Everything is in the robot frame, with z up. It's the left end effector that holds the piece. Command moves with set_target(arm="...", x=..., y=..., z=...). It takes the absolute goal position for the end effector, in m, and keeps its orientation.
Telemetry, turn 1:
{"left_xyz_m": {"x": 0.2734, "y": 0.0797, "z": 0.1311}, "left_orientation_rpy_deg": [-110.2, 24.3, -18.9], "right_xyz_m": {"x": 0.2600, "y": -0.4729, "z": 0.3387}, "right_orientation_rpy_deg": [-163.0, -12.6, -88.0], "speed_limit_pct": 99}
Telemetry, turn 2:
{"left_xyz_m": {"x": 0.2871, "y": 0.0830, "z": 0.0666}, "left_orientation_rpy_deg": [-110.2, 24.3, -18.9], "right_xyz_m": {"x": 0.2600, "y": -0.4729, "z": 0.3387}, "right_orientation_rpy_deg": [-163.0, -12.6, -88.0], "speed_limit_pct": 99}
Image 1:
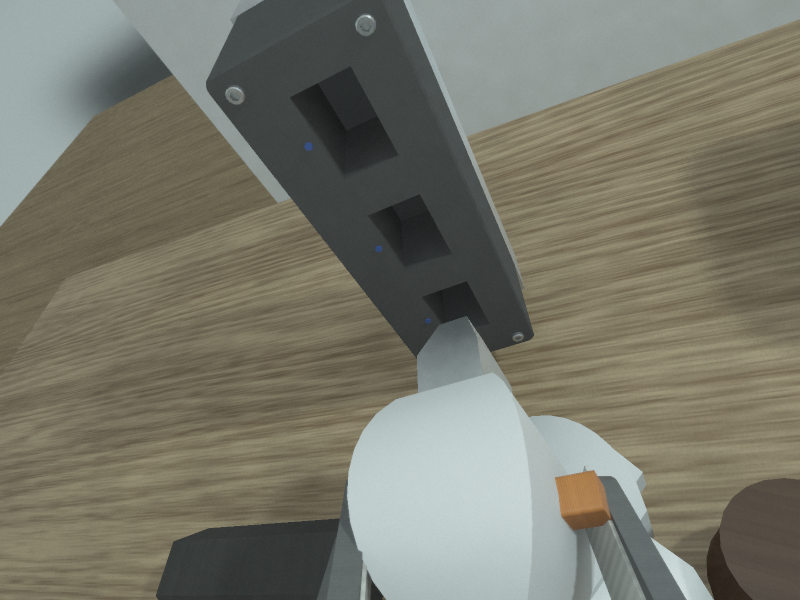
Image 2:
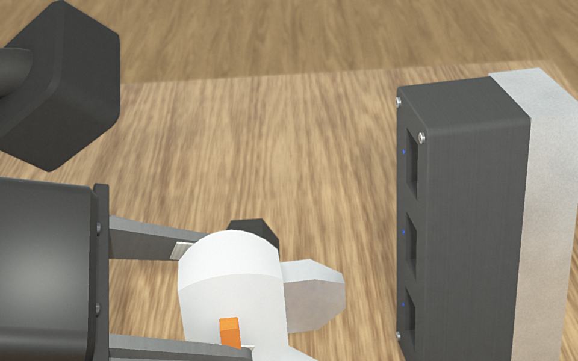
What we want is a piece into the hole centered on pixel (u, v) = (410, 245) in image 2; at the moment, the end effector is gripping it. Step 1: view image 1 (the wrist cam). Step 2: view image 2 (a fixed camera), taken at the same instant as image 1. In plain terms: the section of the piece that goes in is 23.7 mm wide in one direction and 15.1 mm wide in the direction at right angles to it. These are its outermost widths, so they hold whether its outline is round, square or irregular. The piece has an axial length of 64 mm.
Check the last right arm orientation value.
[-163.0, -12.6, -88.0]
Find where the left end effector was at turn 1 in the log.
{"x": 0.2734, "y": 0.0797, "z": 0.1311}
